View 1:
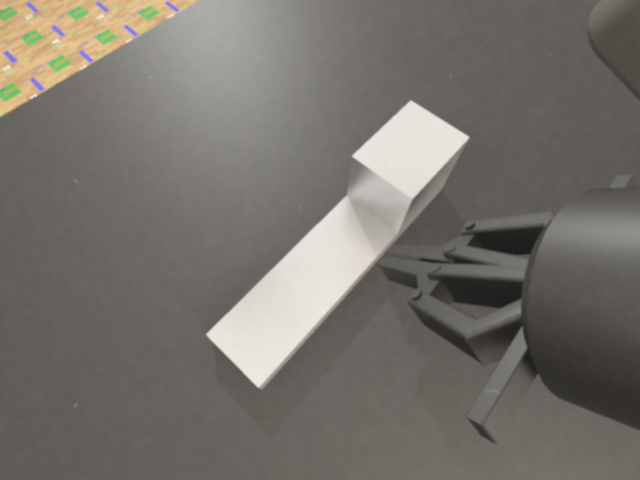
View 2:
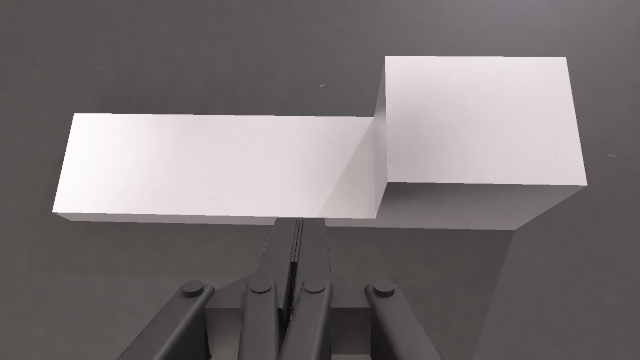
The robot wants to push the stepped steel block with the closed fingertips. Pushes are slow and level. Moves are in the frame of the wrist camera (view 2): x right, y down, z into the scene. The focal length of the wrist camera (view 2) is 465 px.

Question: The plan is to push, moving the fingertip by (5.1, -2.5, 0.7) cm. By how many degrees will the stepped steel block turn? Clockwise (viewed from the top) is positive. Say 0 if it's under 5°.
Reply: -18

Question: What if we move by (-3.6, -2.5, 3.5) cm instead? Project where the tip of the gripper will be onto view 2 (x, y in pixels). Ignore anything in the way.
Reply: (209, 161)
